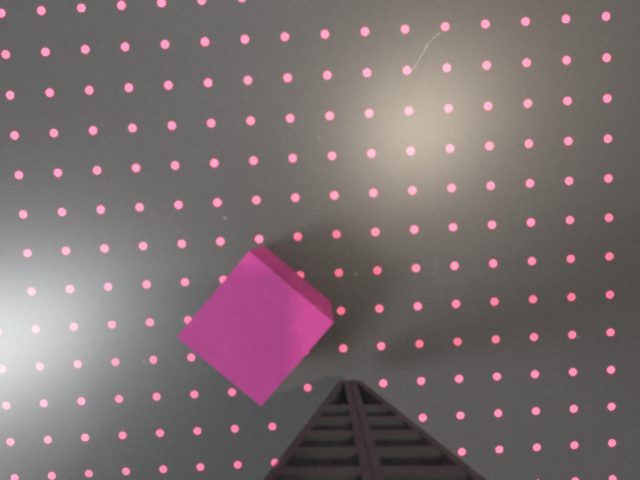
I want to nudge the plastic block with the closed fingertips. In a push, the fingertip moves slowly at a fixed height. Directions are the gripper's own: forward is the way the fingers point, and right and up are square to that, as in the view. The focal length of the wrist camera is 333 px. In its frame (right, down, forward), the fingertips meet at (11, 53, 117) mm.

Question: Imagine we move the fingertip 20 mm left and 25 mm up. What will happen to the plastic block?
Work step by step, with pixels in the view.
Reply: The push goes from (349, 390) to (293, 320).
In the view, it goes mostly up.
The center of mass is at (262, 317).
The push's line passes right of the center of mass.
Pushing up, right of the center of mass, turns it counterclockwise.
Answer: It slides, and turns counterclockwise by about 20° (seen from above).
